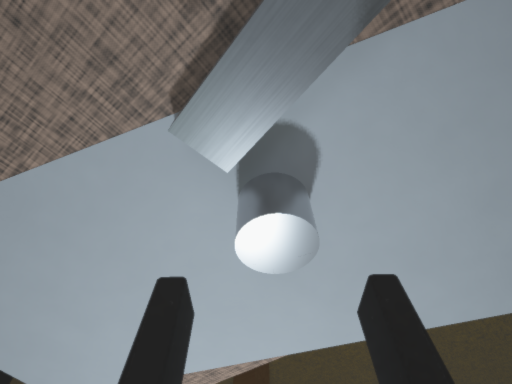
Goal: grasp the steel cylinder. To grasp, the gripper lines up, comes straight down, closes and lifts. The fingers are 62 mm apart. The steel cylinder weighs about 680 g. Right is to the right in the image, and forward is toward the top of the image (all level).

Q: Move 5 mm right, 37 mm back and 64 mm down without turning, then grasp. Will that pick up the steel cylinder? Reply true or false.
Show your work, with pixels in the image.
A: Open fingertips: (225, 242) and (326, 241)
Their height above the table: 39 mm
Way in: clear.
The fingers overlap it by 4 mm from their tips.
Width at the pads: 50 mm
Once gripped, the pads press on it head-on.
Weight: about 680 g
Center of mass: (275, 222), 1 mm horizontally from the middle of where it's gripped
The pads can hold that.
Answer: true

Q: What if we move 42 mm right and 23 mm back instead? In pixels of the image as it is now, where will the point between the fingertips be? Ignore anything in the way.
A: (376, 328)

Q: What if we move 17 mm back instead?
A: (274, 322)

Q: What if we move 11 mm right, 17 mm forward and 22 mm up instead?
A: (326, 328)

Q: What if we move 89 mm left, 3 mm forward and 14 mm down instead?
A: (50, 260)

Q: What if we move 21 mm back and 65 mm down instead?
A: (268, 221)

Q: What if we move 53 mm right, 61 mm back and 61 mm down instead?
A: (348, 271)

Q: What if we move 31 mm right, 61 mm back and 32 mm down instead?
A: (323, 312)

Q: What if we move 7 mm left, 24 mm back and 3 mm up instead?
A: (256, 336)
